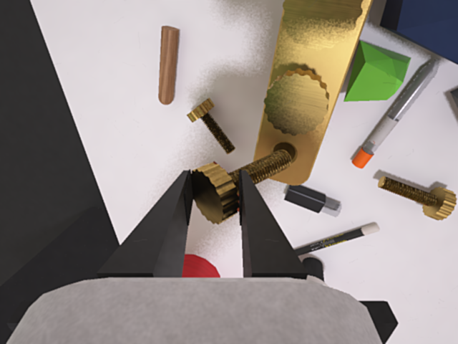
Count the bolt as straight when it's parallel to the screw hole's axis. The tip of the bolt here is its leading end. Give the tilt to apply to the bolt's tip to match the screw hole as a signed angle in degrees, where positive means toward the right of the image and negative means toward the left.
-32°
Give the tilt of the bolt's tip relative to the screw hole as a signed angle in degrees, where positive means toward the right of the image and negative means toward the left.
+32°
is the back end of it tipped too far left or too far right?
left
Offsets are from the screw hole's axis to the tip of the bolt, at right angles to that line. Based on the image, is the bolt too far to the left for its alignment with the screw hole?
No
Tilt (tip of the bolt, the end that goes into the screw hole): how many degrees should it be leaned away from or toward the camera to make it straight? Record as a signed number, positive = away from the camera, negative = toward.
6°
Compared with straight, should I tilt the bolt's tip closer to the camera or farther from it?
Farther from the camera.
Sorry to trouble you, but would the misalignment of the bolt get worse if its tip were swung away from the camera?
No
